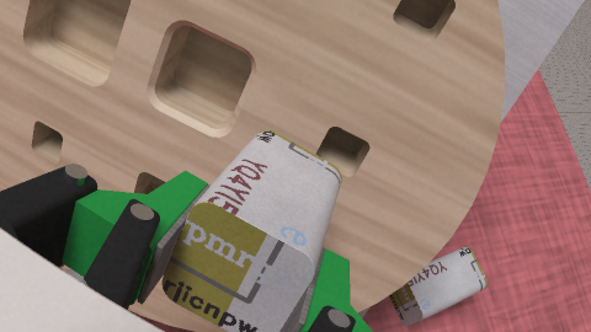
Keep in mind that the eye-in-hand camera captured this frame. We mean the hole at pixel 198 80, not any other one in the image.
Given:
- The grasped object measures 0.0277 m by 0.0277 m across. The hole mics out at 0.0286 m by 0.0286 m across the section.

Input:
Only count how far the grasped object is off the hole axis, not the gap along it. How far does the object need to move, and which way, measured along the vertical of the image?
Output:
26.8 mm toward the top
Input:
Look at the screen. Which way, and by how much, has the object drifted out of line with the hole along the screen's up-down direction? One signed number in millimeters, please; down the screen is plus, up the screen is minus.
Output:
+26.8 mm
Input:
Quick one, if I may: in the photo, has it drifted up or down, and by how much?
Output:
Down, 26.8 mm
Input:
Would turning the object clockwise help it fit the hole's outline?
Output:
No.
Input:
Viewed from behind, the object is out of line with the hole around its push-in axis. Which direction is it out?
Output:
Clockwise
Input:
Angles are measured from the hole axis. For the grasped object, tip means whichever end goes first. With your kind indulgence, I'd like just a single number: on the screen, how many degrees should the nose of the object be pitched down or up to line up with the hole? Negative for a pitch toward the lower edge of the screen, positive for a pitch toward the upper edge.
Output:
+6°
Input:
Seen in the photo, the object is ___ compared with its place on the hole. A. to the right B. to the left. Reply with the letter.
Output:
A
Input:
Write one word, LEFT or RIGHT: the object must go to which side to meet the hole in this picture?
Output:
LEFT
